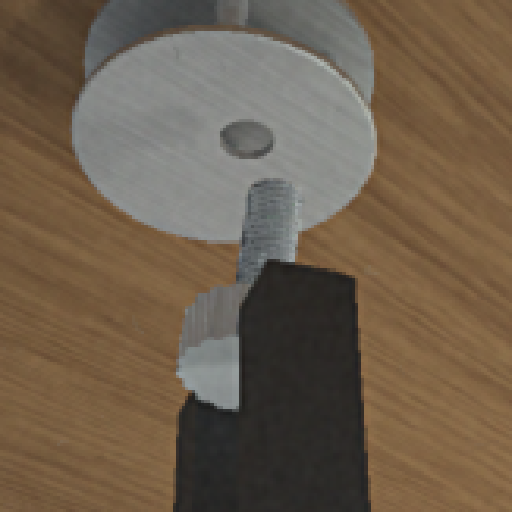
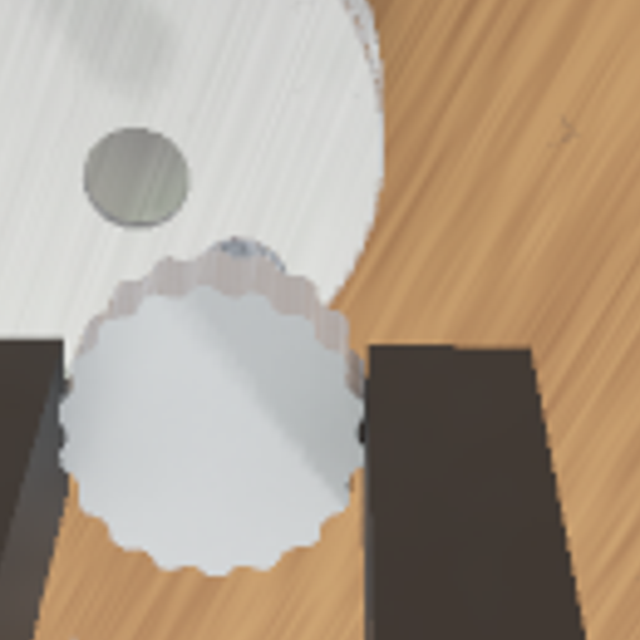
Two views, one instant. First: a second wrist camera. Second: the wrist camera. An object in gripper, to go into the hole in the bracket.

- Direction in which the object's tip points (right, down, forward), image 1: [0.11, -0.83, 0.55]
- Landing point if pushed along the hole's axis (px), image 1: (278, 102)

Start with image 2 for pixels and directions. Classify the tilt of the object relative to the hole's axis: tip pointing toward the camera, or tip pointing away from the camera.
Away

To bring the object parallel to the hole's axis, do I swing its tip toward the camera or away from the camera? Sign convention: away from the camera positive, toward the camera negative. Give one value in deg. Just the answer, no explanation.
-4
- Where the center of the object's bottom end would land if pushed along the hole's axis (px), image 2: (249, 204)
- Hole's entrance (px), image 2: (136, 179)

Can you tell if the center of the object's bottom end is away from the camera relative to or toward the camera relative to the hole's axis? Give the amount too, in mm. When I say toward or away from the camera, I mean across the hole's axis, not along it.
Away, 0.1 mm
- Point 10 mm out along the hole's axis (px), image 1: (243, 187)

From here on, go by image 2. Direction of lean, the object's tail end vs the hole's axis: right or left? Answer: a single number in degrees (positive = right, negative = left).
-1

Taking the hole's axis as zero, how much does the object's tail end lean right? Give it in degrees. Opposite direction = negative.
-1
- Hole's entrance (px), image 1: (246, 140)
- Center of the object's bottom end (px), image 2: (239, 285)
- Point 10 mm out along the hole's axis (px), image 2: (124, 219)
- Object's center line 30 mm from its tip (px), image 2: (211, 430)
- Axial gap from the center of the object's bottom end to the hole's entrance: 18.3 mm
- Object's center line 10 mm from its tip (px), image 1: (268, 249)
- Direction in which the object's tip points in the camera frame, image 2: [0.08, -0.30, 0.95]
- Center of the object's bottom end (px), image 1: (275, 194)

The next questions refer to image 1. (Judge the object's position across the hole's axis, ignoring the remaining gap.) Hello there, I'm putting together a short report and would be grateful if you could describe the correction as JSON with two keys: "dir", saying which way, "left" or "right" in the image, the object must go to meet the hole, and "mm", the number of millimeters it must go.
{"dir": "left", "mm": 4.7}
